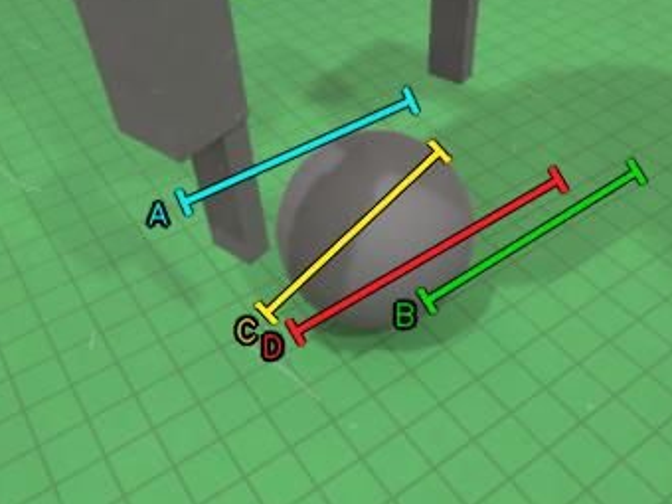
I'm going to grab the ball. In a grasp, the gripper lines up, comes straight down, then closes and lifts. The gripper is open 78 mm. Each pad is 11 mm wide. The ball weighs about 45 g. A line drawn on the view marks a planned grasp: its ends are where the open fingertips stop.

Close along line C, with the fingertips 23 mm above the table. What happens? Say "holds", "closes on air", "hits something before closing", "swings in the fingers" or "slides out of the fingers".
holds
